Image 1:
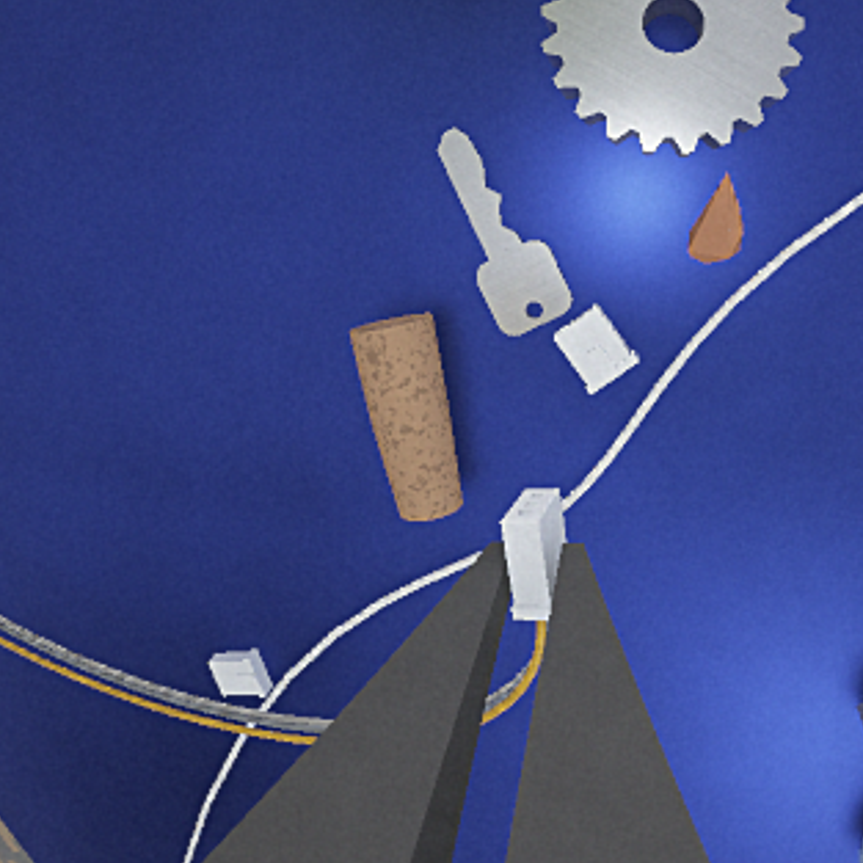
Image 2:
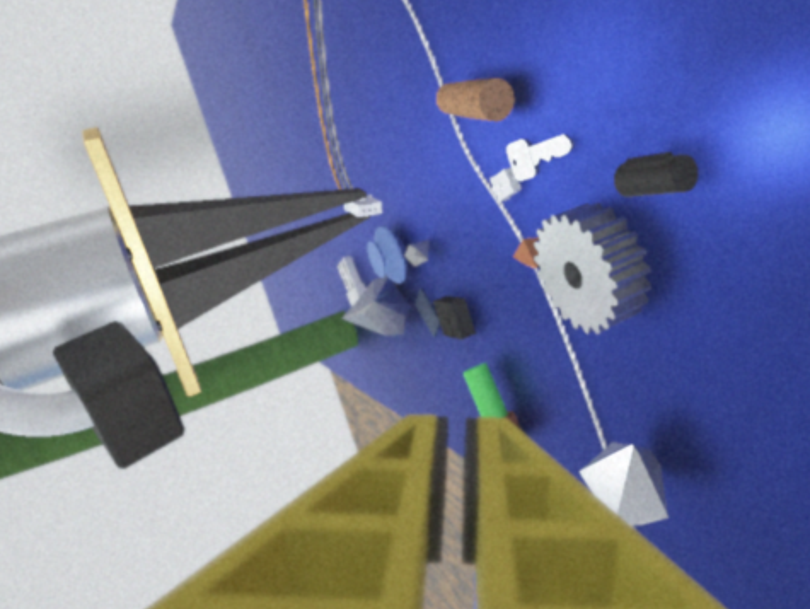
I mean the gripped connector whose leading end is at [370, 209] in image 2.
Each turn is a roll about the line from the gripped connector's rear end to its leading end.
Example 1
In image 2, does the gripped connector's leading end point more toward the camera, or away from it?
Toward

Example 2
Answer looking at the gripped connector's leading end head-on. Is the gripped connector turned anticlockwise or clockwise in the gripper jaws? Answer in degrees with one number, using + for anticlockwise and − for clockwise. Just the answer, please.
-10
